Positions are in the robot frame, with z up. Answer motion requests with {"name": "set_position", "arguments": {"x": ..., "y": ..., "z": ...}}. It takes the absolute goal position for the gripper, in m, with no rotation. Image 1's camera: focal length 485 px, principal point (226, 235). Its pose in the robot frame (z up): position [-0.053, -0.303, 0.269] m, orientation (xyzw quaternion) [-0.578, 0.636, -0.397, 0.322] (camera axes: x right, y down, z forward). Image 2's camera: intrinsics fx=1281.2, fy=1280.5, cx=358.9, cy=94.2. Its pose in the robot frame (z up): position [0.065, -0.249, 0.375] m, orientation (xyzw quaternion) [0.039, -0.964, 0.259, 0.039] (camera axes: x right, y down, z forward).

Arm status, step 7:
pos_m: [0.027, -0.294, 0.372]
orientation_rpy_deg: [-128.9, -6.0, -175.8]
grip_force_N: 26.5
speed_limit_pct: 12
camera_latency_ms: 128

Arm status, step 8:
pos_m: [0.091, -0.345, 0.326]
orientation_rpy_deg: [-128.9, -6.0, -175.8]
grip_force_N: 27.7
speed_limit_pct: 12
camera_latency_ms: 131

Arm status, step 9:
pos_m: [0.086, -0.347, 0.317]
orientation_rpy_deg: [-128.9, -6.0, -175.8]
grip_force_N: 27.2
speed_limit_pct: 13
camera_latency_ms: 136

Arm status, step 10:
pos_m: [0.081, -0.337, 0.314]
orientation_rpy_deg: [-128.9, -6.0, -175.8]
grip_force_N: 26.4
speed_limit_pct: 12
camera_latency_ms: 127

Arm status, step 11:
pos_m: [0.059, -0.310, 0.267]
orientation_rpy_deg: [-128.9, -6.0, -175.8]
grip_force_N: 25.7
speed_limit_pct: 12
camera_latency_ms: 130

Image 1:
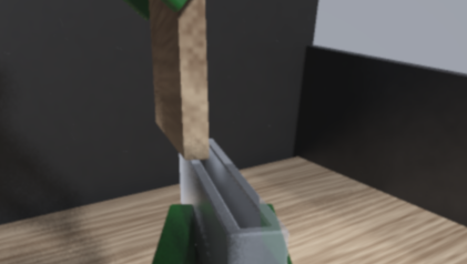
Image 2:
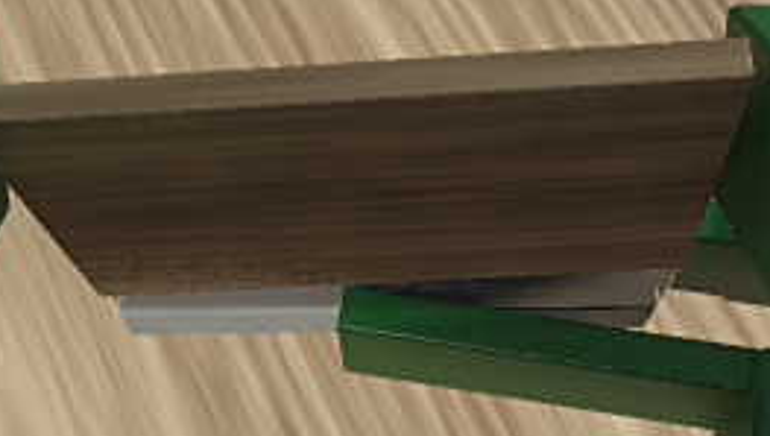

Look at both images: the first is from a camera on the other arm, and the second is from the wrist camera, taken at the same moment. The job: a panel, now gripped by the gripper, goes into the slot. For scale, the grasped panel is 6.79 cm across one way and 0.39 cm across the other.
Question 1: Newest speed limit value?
12%
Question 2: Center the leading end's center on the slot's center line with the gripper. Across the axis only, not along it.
{"name": "set_position", "arguments": {"x": 0.059, "y": -0.320, "z": 0.267}}
